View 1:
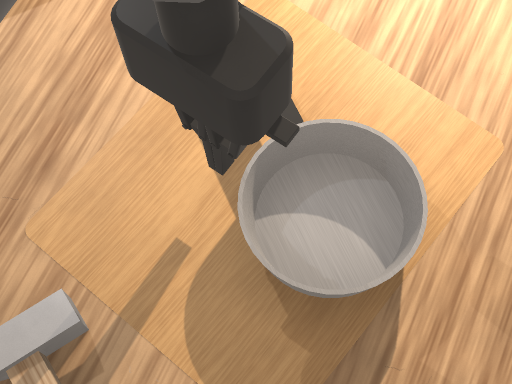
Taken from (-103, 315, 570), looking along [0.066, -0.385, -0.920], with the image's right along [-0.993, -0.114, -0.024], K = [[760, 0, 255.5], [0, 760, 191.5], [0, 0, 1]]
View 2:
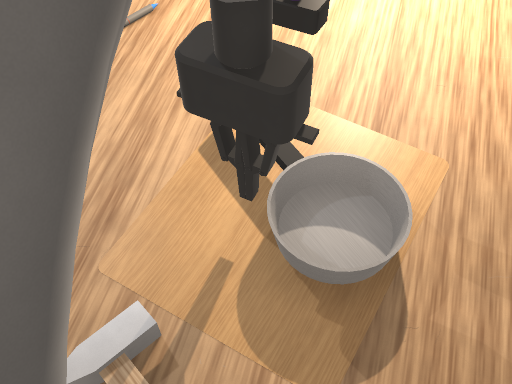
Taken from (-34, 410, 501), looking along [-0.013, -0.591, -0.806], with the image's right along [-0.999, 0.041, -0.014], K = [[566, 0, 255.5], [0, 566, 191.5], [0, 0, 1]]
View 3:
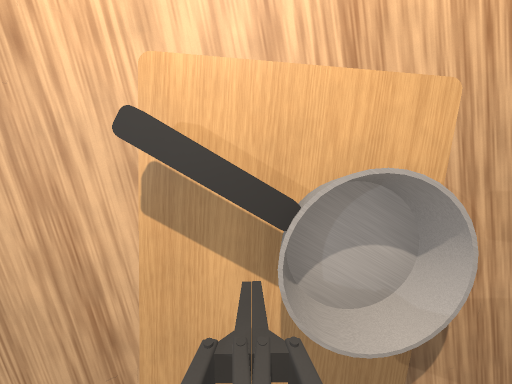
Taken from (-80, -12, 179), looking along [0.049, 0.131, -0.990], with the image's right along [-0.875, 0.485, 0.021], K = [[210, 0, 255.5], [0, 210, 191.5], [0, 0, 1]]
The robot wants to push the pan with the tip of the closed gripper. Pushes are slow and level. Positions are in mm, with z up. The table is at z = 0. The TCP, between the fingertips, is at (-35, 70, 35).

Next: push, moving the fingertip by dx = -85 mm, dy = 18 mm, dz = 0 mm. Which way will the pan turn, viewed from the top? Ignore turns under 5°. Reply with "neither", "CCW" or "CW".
neither

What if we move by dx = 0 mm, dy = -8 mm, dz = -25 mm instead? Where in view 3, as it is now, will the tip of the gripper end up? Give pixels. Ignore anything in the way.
(246, 265)

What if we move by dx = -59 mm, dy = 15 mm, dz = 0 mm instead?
(332, 270)
